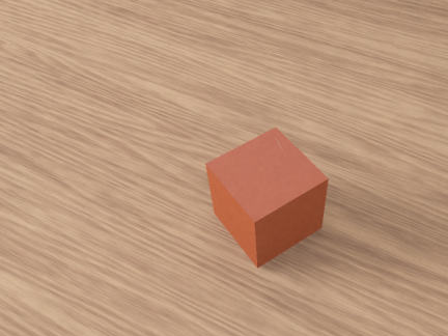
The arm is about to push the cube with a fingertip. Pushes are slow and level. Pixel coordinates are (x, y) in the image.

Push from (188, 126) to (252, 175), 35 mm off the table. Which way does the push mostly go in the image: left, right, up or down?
right

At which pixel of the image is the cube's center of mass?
(266, 197)

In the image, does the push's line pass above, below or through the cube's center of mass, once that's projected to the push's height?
Through it

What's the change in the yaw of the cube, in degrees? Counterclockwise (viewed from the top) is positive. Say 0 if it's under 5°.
0
